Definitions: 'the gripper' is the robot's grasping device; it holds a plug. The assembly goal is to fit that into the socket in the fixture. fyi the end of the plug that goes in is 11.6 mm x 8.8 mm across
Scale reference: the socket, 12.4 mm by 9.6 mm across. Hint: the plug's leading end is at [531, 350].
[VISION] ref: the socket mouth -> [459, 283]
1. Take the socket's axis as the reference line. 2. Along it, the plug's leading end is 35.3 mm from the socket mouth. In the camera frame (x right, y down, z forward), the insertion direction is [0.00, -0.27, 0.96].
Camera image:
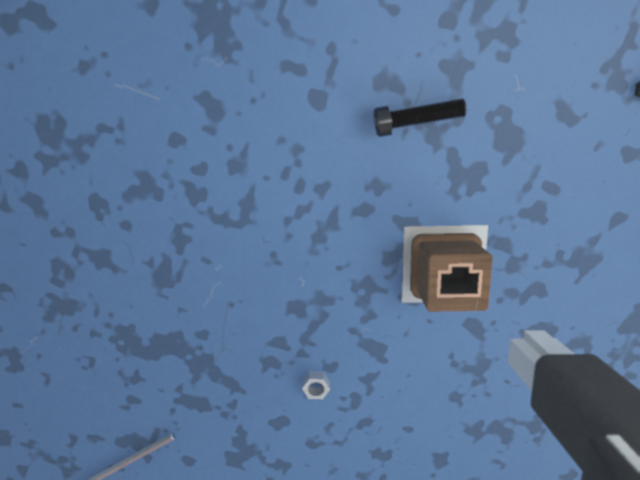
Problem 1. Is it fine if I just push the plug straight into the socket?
No. Shift the plug 8.1 mm left and 4.3 mm toward the top of the picture. Then guide it straight in.
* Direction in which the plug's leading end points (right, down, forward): [-0.02, -0.24, 0.97]
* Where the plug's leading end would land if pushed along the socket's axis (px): [483, 295]
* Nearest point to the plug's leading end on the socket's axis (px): [501, 334]
